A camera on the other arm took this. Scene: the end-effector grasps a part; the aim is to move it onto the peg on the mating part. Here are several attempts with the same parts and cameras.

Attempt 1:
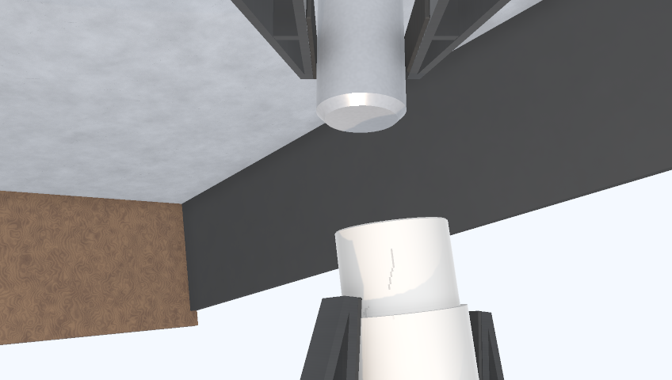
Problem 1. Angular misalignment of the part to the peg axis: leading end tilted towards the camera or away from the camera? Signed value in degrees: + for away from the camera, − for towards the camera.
-4
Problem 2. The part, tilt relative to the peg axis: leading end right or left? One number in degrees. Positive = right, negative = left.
-6

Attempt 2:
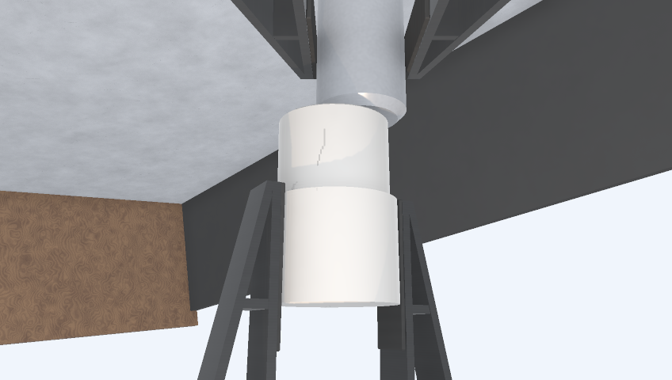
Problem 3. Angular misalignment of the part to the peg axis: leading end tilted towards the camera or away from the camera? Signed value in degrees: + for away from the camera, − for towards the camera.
0
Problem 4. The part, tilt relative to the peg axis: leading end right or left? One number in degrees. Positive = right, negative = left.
0

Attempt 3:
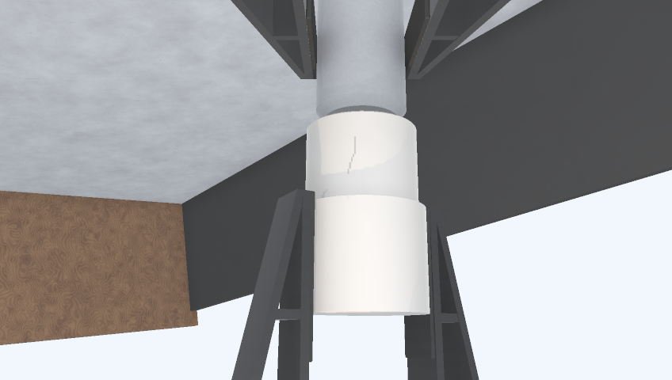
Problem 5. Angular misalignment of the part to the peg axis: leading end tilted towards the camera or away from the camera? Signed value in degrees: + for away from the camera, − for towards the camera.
0
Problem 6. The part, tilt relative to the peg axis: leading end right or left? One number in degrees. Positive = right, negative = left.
0

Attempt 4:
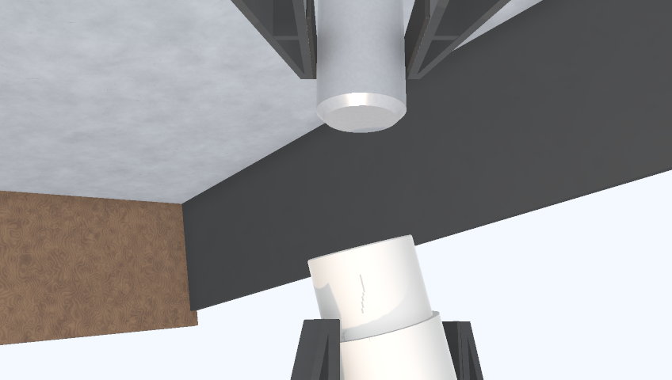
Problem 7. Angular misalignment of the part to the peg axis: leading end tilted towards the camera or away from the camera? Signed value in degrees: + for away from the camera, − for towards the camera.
-7
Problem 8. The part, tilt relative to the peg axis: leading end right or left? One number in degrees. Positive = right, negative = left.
-14

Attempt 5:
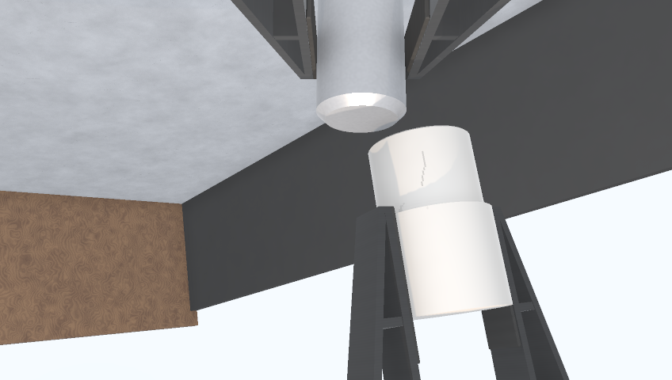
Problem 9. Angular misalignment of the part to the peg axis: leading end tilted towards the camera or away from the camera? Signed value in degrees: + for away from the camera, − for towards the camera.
1
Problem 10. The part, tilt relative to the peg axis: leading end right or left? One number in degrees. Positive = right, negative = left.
-8

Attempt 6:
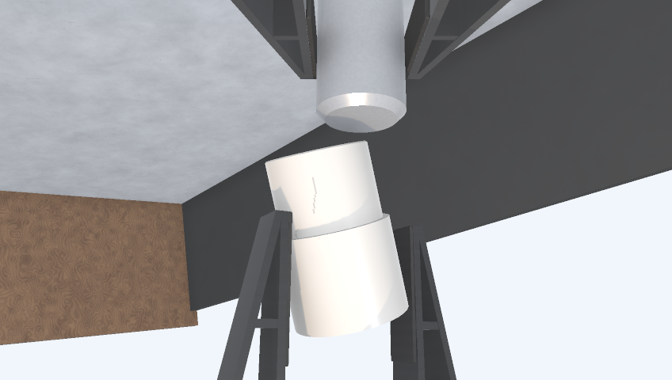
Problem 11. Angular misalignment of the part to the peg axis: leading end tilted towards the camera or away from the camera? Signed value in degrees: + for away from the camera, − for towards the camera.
-17
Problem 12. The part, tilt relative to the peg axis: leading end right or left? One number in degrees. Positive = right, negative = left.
-12

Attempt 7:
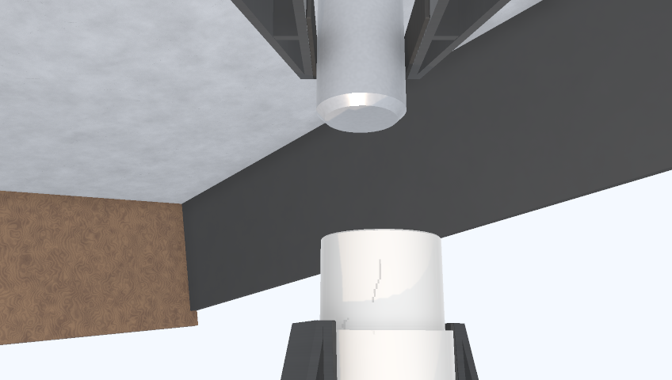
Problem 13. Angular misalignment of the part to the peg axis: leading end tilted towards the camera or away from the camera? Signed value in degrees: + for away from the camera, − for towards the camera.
0
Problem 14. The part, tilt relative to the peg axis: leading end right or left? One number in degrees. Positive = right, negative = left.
0

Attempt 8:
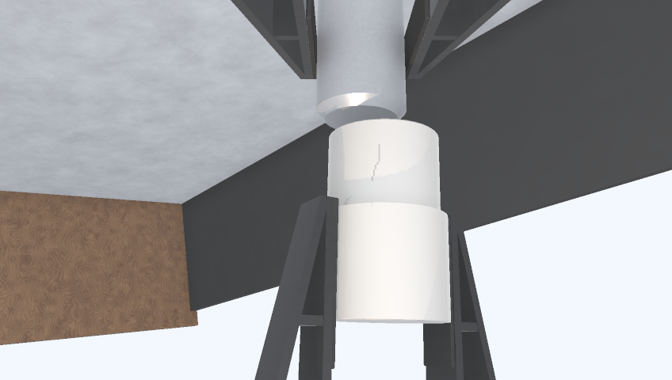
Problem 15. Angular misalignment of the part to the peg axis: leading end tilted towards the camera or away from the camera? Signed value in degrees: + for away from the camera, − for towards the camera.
1
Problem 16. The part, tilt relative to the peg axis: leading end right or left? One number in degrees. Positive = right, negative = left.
1
